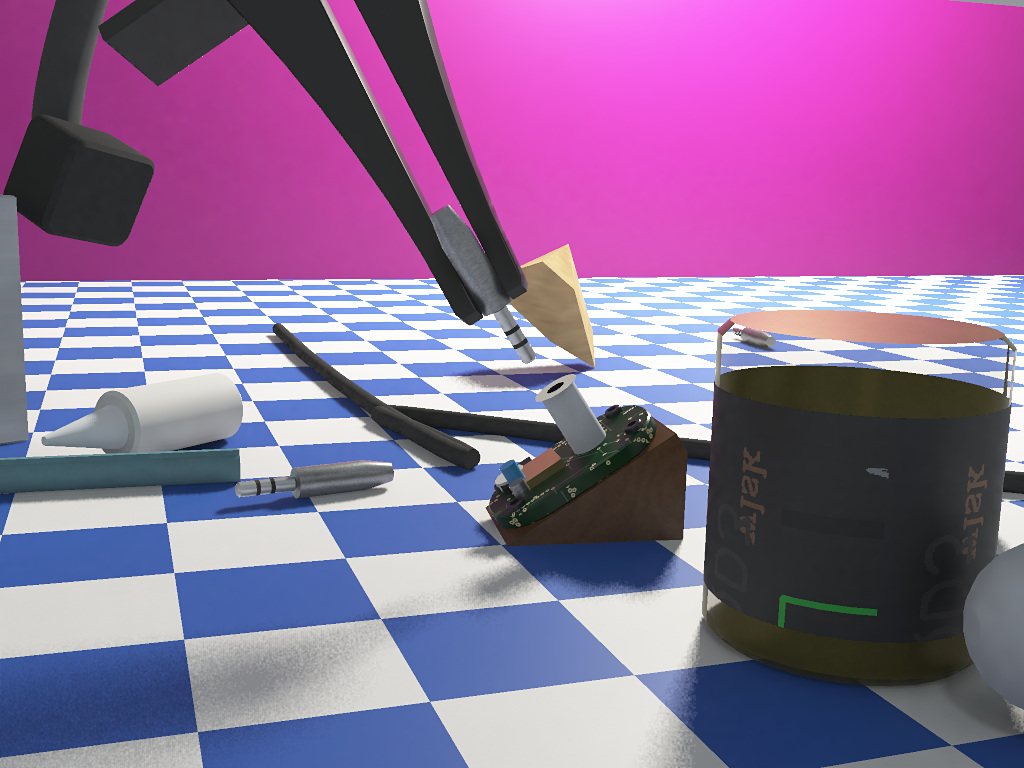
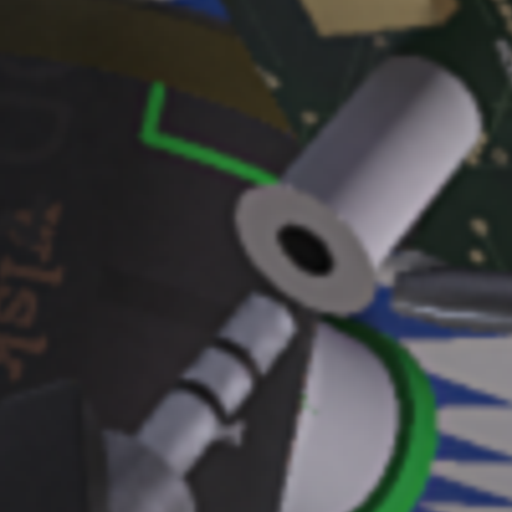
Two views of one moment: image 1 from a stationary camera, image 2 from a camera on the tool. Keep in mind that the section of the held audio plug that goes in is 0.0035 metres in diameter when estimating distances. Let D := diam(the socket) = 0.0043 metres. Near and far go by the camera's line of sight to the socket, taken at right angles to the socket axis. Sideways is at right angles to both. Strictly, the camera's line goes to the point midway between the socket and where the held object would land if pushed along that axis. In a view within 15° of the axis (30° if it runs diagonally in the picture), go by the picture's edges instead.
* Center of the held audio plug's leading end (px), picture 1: (530, 360)
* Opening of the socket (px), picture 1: (555, 387)
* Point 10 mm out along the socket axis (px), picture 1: (531, 350)
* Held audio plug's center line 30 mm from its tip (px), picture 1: (459, 243)
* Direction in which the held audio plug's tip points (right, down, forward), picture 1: [0.51, 0.83, 0.25]
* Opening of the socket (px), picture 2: (305, 249)
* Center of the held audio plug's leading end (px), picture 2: (273, 312)
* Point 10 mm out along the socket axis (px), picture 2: (216, 357)
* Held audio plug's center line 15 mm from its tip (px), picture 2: (129, 492)
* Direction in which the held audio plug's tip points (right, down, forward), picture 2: [0.52, -0.56, 0.65]
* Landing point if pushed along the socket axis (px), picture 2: (337, 234)
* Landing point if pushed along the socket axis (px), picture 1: (547, 387)
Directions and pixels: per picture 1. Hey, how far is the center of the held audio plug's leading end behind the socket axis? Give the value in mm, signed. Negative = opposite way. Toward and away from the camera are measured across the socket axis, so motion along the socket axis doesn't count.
+3.3
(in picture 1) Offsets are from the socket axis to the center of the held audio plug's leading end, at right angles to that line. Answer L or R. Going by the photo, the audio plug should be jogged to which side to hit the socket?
R
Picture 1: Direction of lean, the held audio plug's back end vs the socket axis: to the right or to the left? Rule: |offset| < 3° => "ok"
ok
